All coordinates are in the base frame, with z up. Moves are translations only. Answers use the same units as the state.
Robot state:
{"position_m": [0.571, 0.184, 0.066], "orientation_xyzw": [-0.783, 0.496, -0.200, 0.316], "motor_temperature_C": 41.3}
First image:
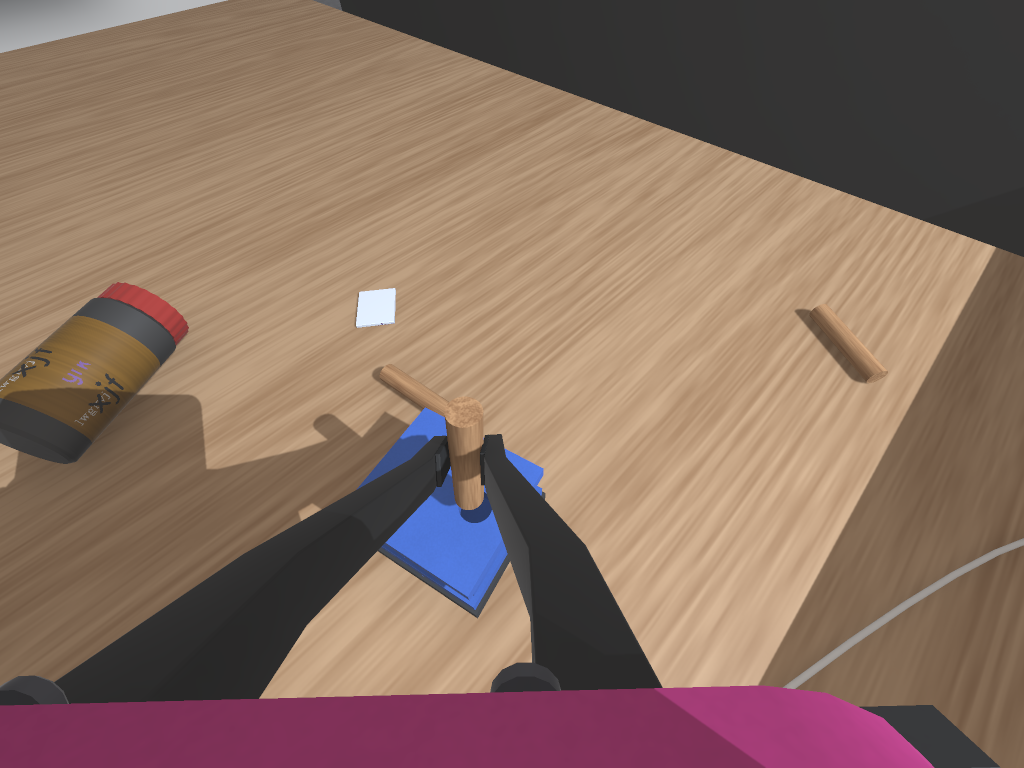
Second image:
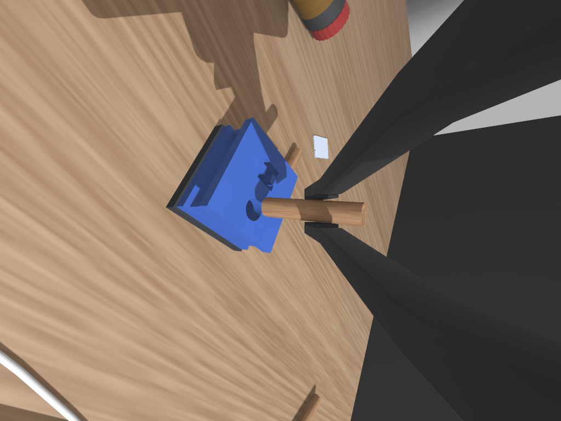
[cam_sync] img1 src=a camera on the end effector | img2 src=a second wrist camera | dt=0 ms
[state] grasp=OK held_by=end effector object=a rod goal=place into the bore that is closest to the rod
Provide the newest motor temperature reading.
41.3 C
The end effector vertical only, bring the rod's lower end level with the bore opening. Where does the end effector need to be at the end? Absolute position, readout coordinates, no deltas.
[0.571, 0.184, 0.056]
